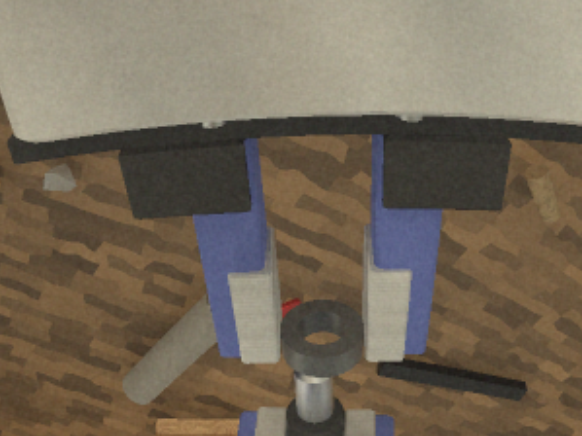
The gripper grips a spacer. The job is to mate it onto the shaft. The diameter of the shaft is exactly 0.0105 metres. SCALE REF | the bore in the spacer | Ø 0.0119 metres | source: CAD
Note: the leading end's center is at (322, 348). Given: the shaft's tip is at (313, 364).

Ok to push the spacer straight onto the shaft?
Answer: No. Shift the spacer 2.6 mm left. Then push it straight on.
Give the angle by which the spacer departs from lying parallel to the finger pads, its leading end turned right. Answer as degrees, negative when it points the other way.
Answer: 0
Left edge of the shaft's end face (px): (299, 365)
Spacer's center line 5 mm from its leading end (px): (322, 334)
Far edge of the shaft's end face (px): (312, 354)
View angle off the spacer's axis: 44°
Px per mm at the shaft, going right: 3.8
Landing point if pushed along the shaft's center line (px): (323, 364)
